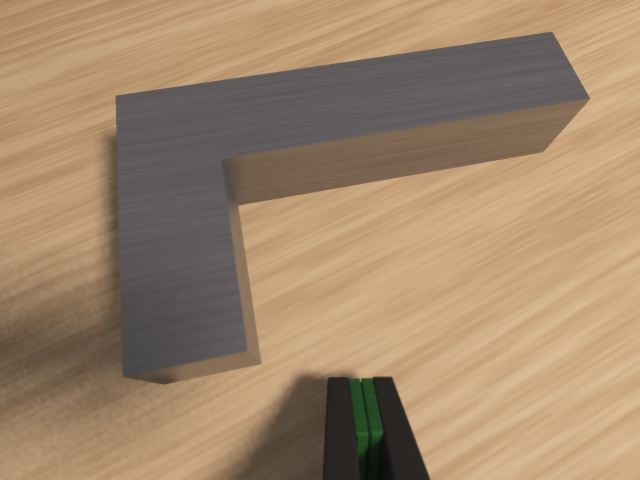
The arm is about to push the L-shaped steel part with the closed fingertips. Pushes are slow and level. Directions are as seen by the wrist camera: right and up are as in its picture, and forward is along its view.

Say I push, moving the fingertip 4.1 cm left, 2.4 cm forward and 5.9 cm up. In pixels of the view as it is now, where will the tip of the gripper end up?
[202, 161]

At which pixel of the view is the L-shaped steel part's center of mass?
[312, 162]

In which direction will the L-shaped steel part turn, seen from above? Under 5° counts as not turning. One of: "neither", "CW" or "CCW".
CW
